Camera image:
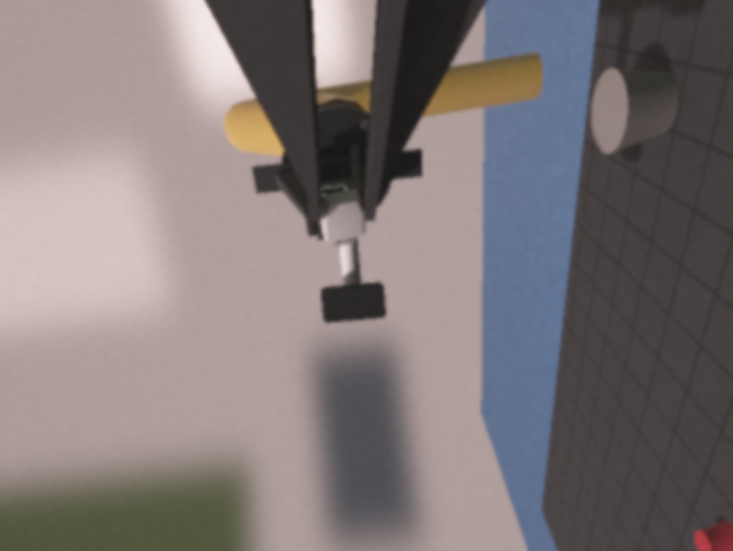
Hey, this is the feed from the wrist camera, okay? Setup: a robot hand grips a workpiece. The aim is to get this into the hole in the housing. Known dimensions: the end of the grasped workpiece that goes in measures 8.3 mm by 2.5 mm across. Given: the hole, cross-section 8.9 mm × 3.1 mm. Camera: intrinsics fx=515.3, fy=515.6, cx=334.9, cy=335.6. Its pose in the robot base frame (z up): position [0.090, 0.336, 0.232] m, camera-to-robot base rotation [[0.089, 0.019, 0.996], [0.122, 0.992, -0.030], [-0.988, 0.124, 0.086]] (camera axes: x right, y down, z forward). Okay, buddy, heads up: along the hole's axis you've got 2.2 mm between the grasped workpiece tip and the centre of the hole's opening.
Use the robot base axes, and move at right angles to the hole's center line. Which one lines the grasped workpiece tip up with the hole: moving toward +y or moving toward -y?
-y

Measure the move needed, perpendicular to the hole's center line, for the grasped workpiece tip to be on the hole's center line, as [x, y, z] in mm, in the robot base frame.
[8.6, -22.3, 1.8]

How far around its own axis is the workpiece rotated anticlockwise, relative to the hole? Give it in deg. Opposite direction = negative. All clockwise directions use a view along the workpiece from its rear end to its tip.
+3

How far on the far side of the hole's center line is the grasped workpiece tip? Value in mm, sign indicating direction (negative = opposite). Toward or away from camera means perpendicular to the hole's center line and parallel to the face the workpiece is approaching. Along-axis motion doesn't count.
-23.7

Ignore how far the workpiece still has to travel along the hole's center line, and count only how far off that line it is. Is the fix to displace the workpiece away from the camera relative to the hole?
Yes

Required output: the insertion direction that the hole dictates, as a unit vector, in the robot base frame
[0.92, 0.37, 0.11]

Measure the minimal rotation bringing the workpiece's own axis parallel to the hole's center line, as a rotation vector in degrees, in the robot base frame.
[0, -1, 0]

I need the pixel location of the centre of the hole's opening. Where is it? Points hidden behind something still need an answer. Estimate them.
(333, 191)

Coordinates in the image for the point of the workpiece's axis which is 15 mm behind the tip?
(343, 216)

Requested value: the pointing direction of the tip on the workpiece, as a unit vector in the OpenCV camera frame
[0.04, 0.39, 0.92]

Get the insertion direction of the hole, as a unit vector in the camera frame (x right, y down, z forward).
[0.02, 0.39, 0.92]

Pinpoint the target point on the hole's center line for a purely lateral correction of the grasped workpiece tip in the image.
(333, 187)

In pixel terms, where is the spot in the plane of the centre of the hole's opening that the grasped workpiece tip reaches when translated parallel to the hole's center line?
(344, 246)

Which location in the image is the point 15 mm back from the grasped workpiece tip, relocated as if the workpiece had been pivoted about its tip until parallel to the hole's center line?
(343, 216)
